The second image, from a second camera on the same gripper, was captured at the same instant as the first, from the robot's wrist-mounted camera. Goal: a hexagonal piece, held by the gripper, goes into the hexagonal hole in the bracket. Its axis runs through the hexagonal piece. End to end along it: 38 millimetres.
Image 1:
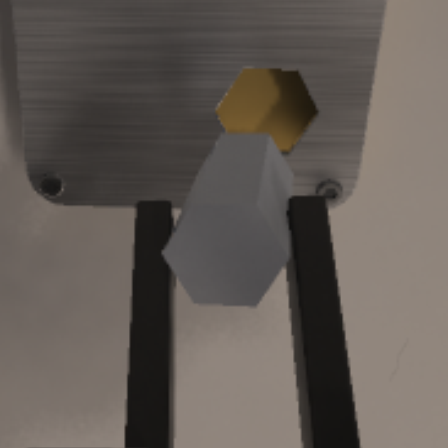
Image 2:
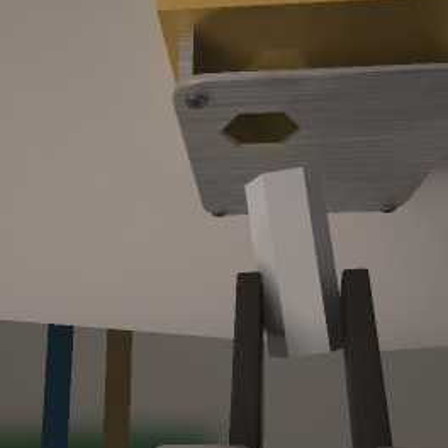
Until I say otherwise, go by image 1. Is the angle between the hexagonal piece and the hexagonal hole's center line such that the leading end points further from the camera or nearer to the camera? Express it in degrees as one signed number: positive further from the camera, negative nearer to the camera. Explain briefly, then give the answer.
Leading end at (244, 173)
30 mm back along its center line: (229, 234)
If it were straight, that would be at (255, 262)
The difference has a component of 29.7 px nearer to the camera
At about 5.98 px/mm, that's 29.7 / 5.98 = 5.0 mm
Its rear end leans asin(5.0 / 30) = 10° that way, so its leading end points further from the camera
So: 10

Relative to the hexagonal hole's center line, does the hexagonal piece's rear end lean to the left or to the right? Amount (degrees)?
left, 5 deg

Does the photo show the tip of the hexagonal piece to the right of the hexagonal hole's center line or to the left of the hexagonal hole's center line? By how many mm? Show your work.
Leading end at (244, 173), hexagonal hole at (266, 112)
Gap along the axis ≈ 14.5 mm
Pushed straight in, it lands at (241, 141)
Its miss has a component of 29.9 px to the left
Scale that way ≈ 5.29 px/mm
Offset = 29.9 / 5.29 = 5.7 mm
So: left, 5.7 mm

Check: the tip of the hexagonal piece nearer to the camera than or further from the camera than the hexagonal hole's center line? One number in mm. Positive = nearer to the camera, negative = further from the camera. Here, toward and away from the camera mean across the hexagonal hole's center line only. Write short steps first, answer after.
Image 1: leading end at (244, 173), hexagonal hole at (266, 112)
Image 2: leading end at (282, 179), hexagonal hole at (261, 132)
Let g be the gap along the axis, d the offset away from image 1's camera, and s the offset to the right in image 1
s ≈ -5.6 mm
In image 1 it looks 9.6 mm out along the axis: 0.36 g + 0.93 d + 0.05 s = 9.6
In image 2 it looks 10.0 mm out along the axis: 0.88 g - 0.46 d + 0.09 s = 10.0
Solving: g = 14.5 mm, d = 5.0 mm
So: -5.0

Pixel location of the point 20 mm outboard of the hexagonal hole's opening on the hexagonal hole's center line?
(275, 155)

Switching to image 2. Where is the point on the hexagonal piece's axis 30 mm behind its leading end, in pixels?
(302, 314)

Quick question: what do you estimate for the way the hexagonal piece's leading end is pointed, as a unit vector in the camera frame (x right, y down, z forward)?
[-0.14, -0.99, 0.05]

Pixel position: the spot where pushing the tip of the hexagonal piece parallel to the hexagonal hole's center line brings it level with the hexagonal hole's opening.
(280, 118)
